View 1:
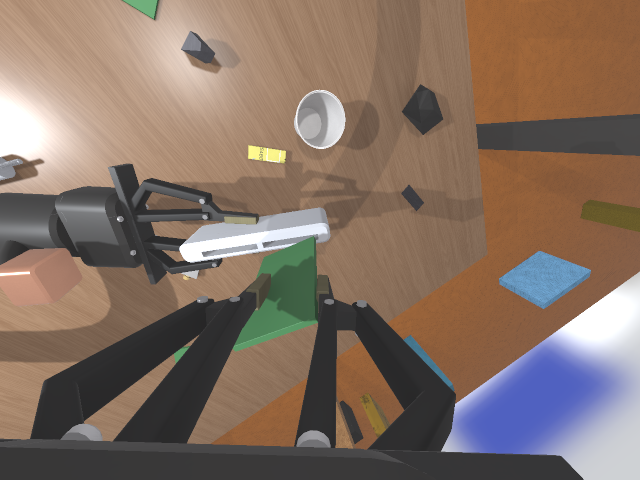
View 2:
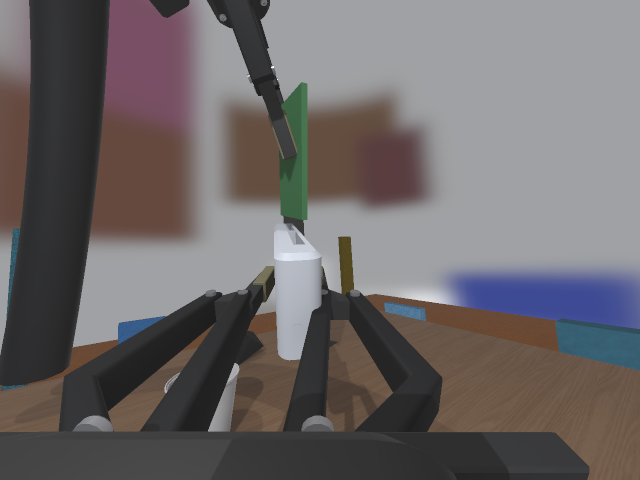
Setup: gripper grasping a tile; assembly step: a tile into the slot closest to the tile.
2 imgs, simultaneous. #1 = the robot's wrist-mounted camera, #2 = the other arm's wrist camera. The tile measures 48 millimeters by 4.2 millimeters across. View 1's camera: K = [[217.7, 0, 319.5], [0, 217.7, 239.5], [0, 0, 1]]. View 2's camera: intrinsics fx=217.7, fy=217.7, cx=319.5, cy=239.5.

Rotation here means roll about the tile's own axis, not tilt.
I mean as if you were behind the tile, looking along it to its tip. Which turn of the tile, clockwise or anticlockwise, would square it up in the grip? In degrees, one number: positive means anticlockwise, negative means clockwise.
-26
